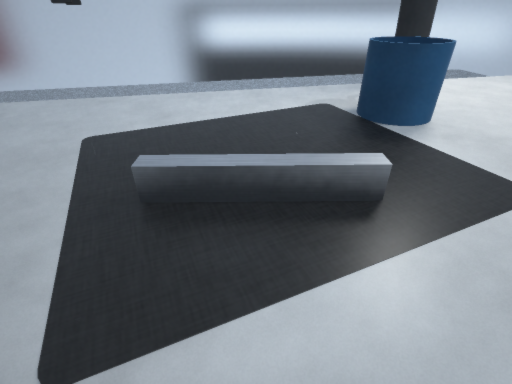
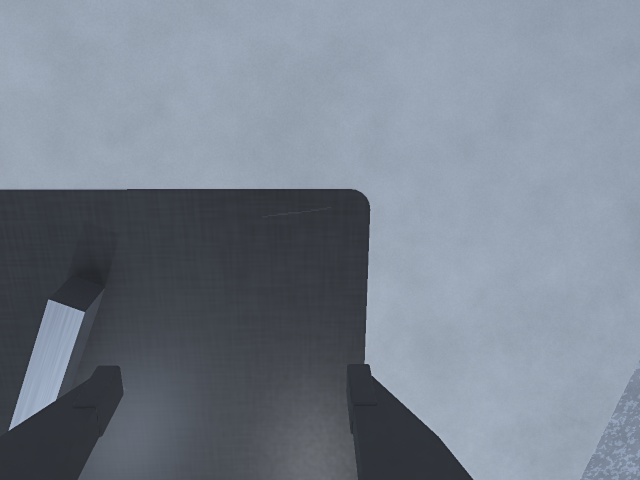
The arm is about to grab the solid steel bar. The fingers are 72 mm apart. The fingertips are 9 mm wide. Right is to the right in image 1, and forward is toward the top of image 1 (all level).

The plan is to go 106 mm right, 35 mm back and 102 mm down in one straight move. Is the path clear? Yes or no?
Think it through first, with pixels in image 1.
Path of the gripper's tip: (69, 4) to (216, 148)
Height above the table: 121 mm to 19 mm
After 138 mm, a finger hits the solid steel bar at (212, 157).
Answer: No
